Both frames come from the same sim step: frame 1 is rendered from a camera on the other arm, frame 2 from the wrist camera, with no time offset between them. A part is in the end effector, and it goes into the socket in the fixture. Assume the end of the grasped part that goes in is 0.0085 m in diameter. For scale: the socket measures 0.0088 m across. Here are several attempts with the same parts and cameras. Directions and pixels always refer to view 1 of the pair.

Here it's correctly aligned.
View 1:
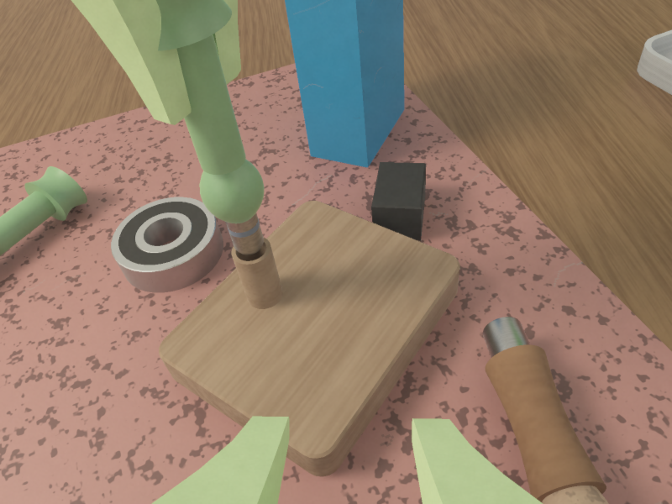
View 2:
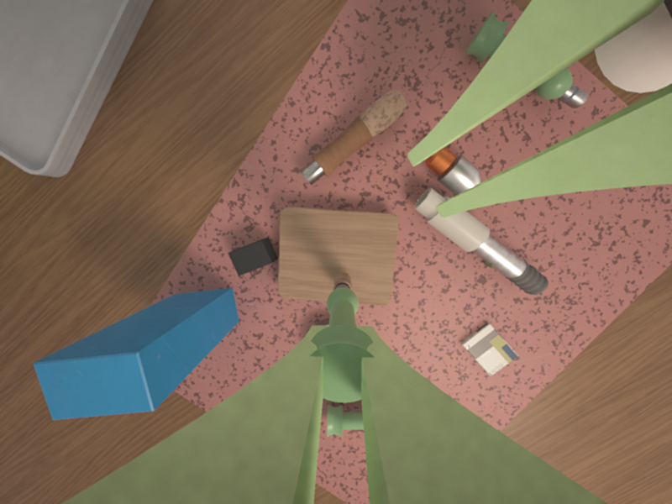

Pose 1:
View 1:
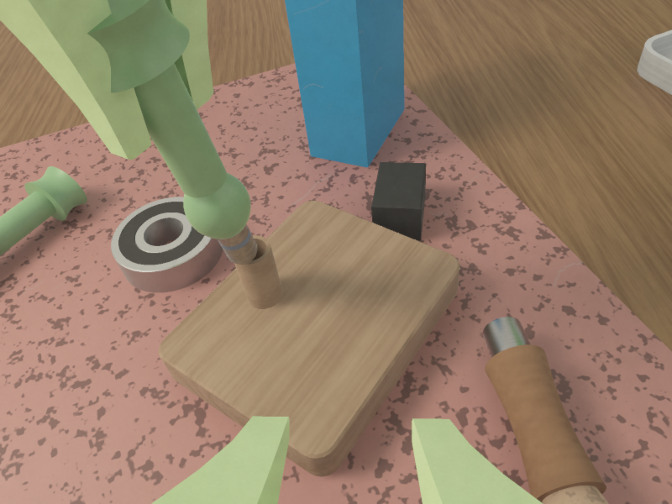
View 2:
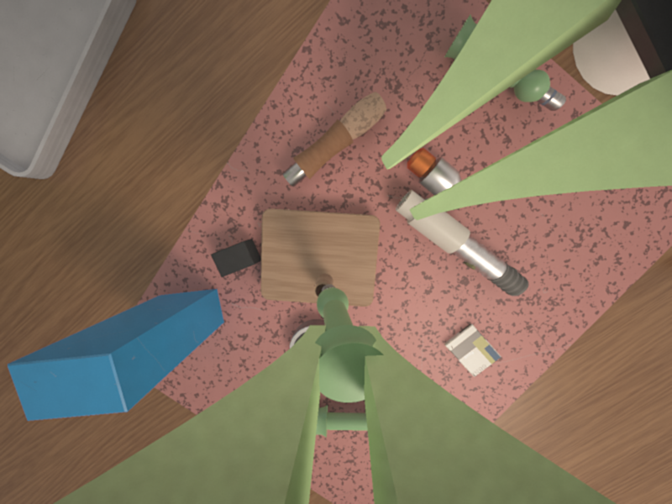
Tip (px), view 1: (244, 254)
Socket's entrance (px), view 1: (251, 249)

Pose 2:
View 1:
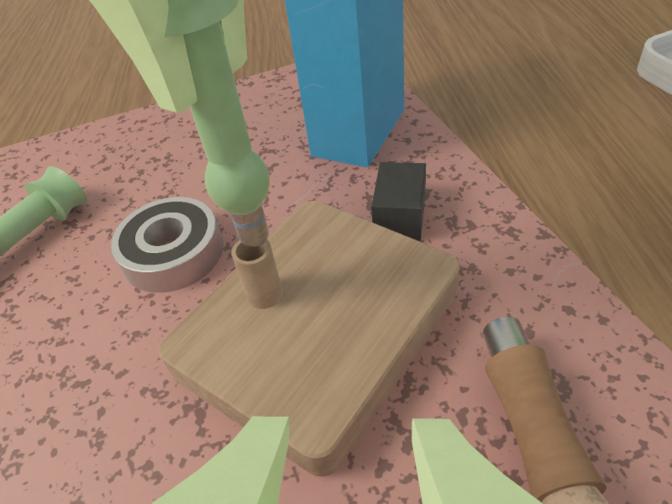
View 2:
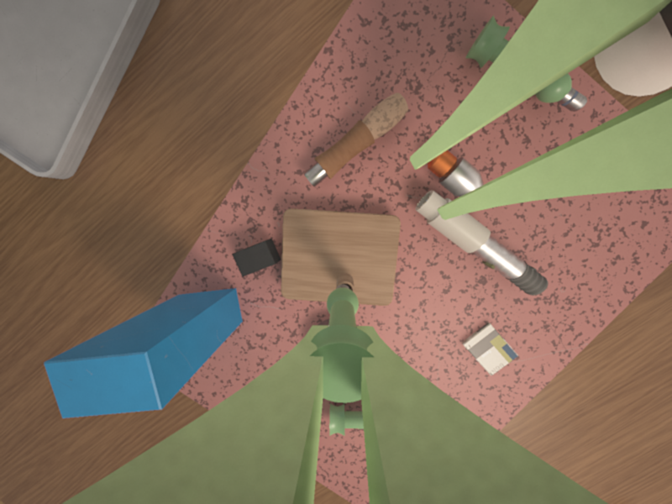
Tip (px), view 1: (254, 238)
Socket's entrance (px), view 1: (251, 249)

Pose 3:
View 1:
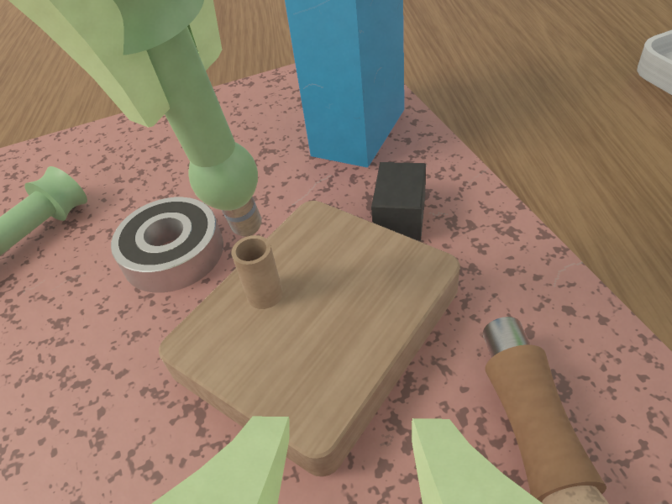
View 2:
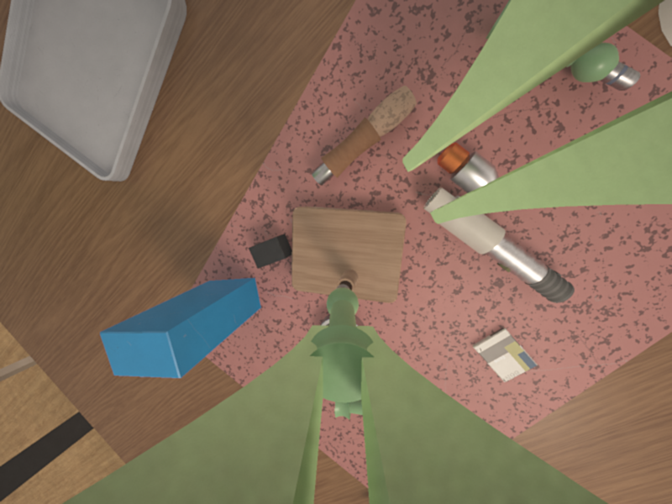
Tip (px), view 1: (247, 225)
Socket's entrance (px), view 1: (251, 249)
